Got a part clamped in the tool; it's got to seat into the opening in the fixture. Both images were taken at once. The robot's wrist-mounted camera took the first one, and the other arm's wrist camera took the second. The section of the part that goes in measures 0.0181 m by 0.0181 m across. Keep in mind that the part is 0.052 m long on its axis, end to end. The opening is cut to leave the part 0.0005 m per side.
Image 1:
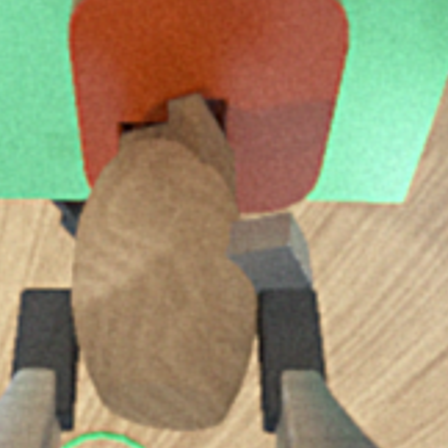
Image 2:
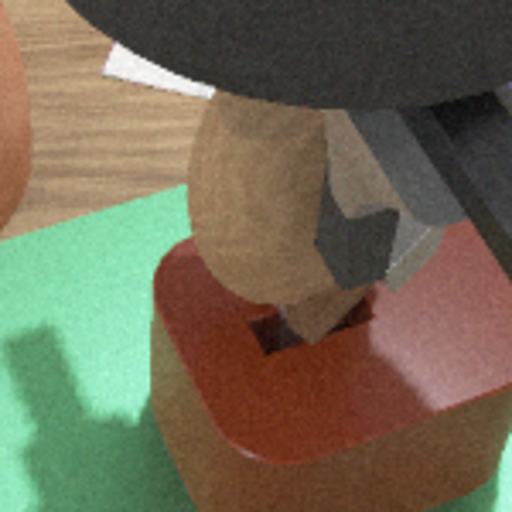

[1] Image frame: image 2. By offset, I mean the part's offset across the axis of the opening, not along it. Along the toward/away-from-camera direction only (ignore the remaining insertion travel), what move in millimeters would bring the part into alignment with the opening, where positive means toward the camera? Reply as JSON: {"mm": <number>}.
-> {"mm": 1.2}
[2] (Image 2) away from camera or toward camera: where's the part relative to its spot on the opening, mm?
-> away from camera, 1.2 mm
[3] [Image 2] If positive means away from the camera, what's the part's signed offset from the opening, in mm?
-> +1.2 mm
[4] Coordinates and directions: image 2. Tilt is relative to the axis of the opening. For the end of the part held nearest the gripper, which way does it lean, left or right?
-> left
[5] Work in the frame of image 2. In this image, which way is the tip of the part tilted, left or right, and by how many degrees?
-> Right, 6.7 degrees
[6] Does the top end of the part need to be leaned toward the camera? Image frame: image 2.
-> No
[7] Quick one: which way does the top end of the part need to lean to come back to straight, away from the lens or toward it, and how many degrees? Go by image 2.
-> Away from the lens, 2.9°
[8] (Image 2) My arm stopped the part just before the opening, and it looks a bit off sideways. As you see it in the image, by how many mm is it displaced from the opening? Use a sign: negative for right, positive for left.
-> -2.0 mm
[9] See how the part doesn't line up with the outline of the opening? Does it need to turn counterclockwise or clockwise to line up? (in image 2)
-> clockwise
